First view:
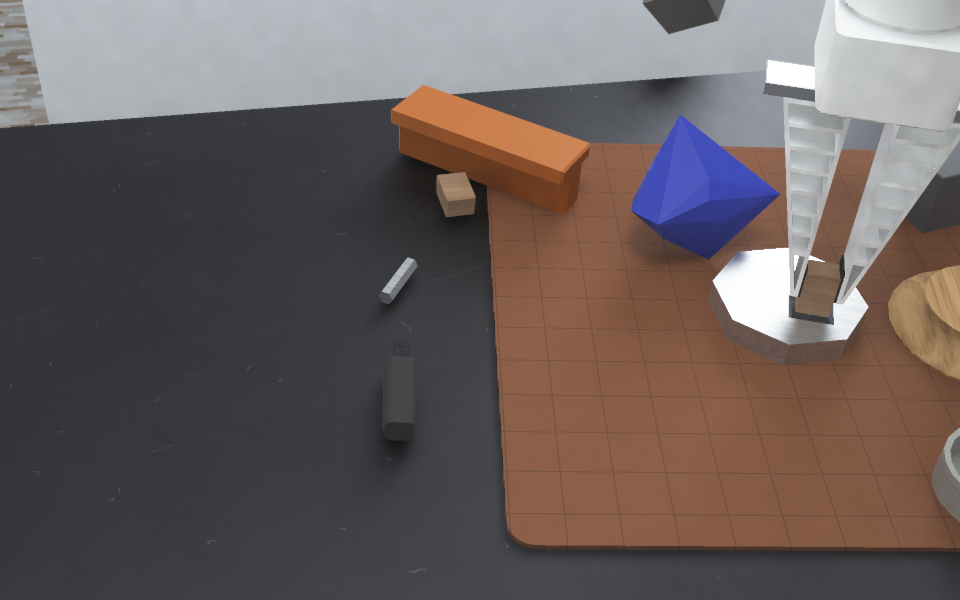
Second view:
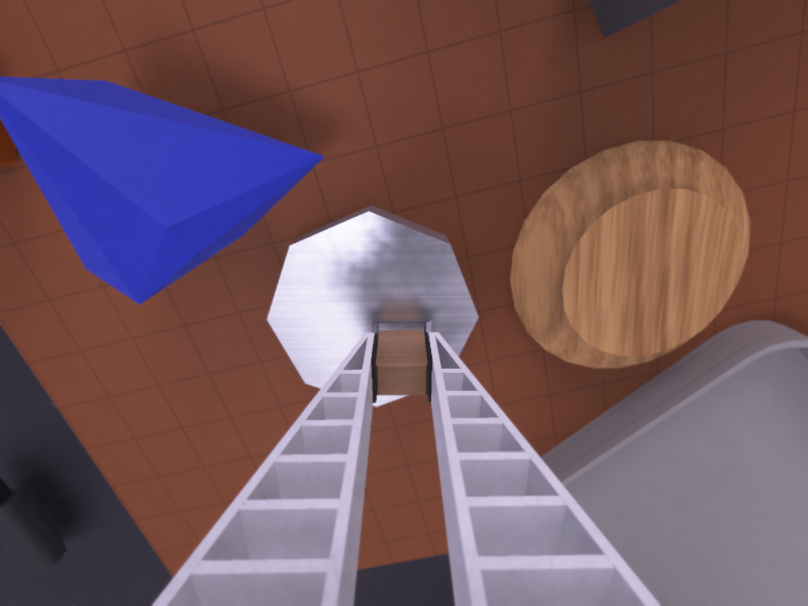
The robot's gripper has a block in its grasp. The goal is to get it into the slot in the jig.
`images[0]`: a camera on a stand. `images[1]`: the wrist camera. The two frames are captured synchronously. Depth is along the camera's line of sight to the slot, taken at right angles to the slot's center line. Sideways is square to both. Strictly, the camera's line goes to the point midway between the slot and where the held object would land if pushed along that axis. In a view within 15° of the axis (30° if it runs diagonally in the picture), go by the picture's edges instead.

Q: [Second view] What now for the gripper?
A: It's lined up and straight, so guide it straight in.
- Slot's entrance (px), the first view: (811, 309)
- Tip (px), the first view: (811, 307)
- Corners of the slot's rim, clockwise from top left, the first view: (792, 297), (829, 304), (830, 322), (792, 315)
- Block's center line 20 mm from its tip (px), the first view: (821, 274)
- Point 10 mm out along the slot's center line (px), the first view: (816, 293)
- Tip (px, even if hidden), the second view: (401, 343)
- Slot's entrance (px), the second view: (401, 342)
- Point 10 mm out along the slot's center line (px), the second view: (401, 355)
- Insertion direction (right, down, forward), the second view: [-0.01, -0.37, 0.93]
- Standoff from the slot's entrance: 1 mm
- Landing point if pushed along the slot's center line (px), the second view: (401, 342)
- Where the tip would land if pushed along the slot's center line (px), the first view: (811, 309)

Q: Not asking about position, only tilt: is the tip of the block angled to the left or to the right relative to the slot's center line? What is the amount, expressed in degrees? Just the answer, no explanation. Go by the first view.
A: 0°
